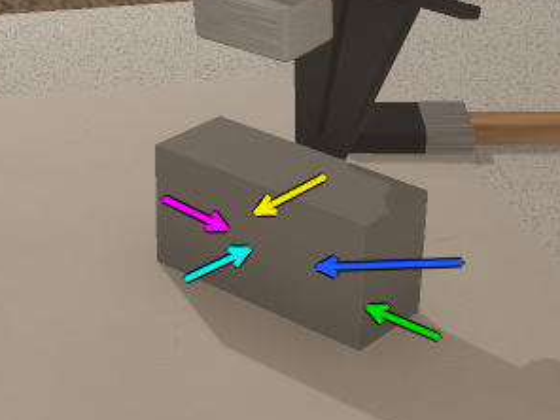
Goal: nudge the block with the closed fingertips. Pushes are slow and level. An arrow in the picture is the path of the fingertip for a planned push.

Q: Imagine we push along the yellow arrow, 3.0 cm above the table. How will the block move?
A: It slides, and turns counterclockwise by about 15° (seen from above).

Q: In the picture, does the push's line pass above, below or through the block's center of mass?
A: Above it

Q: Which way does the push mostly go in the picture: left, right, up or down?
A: left

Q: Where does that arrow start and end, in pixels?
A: From [323, 177] to [257, 212]
